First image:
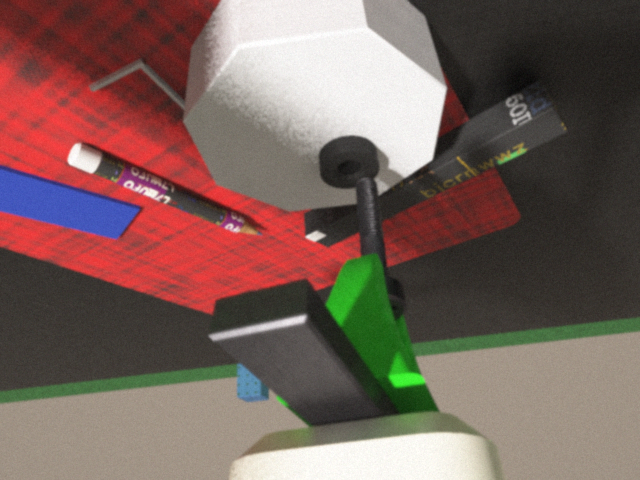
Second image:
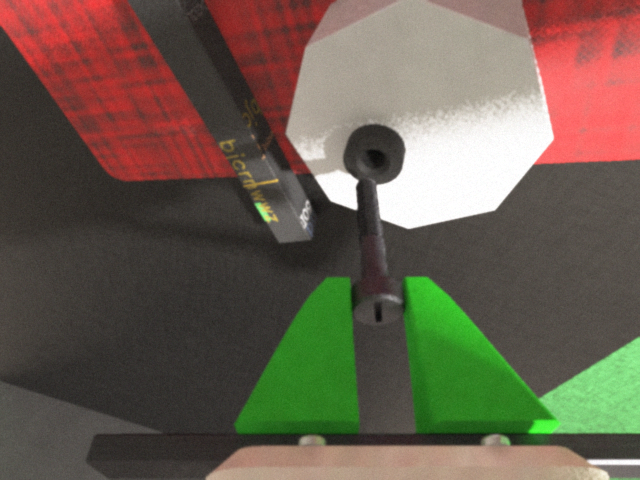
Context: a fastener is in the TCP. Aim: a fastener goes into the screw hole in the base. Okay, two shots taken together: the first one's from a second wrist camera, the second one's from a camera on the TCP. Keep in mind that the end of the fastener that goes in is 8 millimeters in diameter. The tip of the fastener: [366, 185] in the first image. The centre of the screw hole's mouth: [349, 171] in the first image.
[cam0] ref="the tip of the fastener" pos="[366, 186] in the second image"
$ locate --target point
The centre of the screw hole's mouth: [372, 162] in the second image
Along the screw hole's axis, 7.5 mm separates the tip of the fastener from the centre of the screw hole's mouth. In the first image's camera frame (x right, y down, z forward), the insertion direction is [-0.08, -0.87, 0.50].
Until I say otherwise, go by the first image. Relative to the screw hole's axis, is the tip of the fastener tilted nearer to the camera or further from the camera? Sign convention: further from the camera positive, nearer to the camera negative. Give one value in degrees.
13

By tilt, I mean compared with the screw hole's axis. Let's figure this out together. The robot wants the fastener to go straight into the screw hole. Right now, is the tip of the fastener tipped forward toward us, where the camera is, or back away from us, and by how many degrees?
Back away from us, 13 degrees.

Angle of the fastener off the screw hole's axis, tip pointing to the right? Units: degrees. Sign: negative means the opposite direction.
2

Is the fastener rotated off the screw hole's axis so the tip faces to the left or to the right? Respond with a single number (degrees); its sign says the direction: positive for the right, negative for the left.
2
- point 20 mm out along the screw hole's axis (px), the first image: [355, 217]
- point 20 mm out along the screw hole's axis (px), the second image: [363, 199]
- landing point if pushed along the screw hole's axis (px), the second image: [369, 172]
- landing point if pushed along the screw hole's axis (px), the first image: [363, 168]
